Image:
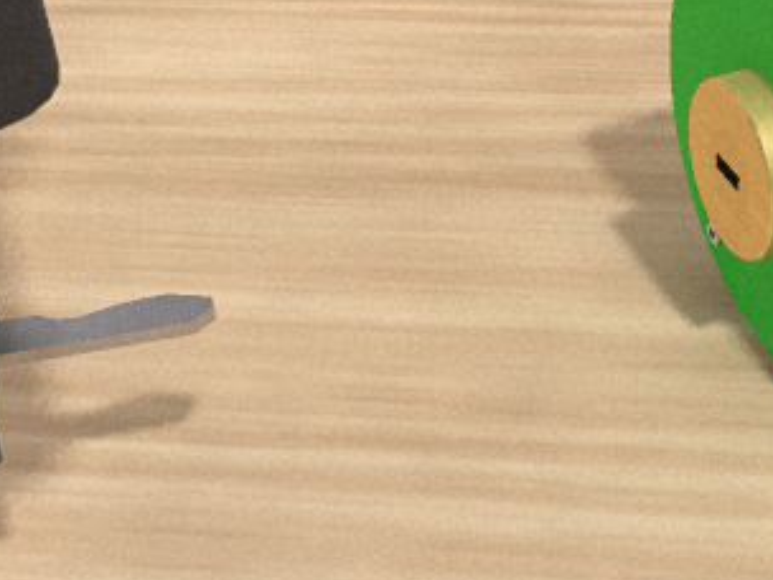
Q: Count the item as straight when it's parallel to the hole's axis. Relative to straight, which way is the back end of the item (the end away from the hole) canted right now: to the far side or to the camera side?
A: Far side
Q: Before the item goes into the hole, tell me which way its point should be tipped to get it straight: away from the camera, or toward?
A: Away
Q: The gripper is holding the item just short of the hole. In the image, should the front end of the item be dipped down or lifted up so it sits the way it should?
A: up
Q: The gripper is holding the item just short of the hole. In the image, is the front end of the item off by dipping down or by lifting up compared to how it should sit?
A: down
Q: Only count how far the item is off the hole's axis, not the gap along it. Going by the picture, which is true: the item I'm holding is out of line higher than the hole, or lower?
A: higher
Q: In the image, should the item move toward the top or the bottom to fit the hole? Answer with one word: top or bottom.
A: bottom
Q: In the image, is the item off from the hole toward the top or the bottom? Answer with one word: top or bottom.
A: top
